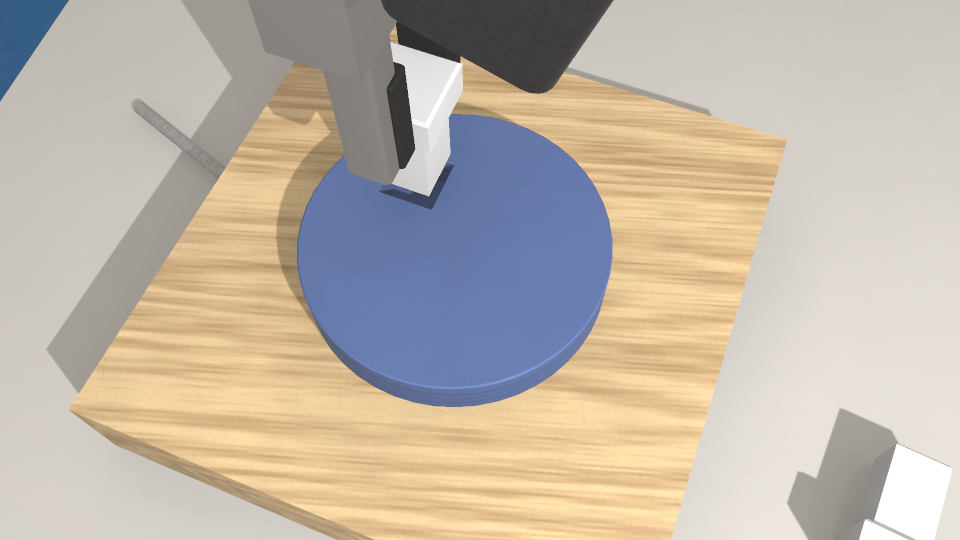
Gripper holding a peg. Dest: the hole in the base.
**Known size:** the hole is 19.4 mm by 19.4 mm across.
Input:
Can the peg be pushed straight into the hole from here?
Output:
Yes. It's lined up and straight, so guide it straight in.
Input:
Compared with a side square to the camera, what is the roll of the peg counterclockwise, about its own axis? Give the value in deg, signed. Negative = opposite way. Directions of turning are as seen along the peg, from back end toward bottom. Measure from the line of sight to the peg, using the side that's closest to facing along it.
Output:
-29.5
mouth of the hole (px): (416, 177)
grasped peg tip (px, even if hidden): (414, 167)
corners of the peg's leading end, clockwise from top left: (402, 141), (447, 156), (427, 195), (381, 179)
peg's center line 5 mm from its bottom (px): (413, 159)
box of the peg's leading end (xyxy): [381, 141, 447, 195]
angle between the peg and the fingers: 0.6 degrees
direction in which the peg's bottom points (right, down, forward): [0.00, 0.47, 0.88]
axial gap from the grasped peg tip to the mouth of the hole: 5.6 mm
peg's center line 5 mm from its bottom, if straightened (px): (413, 159)
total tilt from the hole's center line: 0.4 degrees
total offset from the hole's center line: 0.1 mm
